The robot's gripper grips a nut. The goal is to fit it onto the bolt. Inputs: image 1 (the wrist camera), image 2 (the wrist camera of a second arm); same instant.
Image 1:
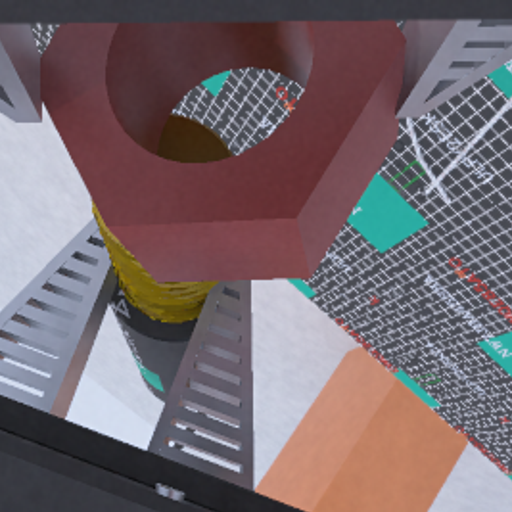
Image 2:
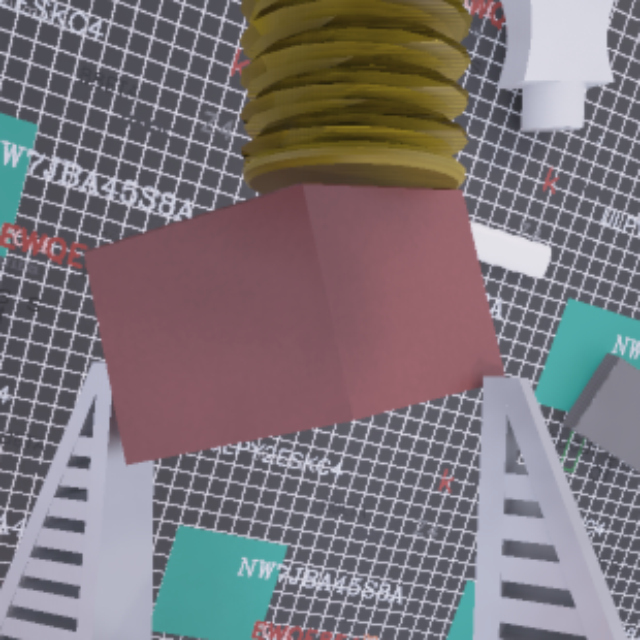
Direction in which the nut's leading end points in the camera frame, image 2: [-0.21, -0.98, 0.05]
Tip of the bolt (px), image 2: (352, 186)
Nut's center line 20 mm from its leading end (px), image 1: (207, 61)
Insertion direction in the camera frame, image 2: [0.01, -1.00, -0.03]
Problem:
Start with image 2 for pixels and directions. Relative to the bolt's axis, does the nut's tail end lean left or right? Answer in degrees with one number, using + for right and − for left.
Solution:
12.8
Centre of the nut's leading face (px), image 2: (268, 244)
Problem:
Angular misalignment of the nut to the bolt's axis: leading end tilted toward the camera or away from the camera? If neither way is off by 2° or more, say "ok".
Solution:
Away
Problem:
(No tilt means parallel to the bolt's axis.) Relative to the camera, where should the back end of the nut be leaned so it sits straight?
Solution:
Away from the camera
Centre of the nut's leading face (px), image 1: (238, 150)
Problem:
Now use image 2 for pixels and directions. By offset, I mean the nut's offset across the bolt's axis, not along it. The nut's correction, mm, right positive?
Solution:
9 mm
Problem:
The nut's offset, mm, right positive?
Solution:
-9 mm
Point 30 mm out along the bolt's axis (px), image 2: (348, 472)
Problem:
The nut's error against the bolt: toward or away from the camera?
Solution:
Away
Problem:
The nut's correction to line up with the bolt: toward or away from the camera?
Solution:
Toward
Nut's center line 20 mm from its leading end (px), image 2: (305, 417)
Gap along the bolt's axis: 5 mm
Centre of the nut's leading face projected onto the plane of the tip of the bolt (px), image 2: (268, 196)
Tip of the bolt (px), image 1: (165, 183)
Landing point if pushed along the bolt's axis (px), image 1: (236, 168)
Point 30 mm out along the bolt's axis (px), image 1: (151, 51)
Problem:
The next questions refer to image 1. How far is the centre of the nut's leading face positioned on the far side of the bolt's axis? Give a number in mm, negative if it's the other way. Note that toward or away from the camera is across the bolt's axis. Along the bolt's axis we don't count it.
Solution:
3
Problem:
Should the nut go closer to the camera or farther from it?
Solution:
Closer
